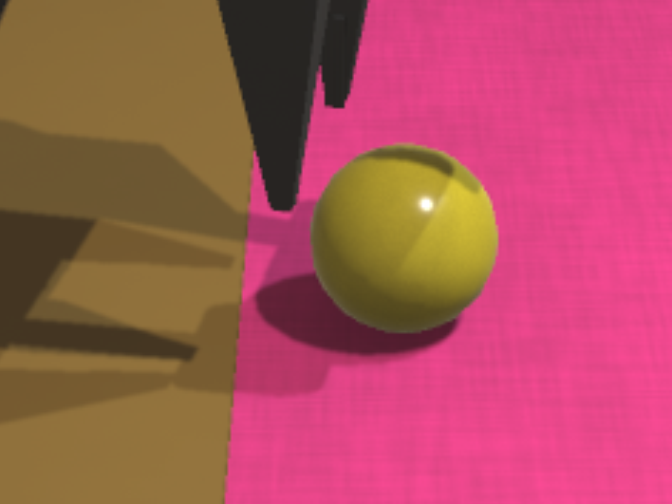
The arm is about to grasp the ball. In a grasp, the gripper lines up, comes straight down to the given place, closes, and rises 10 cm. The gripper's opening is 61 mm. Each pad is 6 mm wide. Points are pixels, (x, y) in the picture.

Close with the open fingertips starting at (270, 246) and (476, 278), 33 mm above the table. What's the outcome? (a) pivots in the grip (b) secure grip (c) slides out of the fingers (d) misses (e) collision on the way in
c
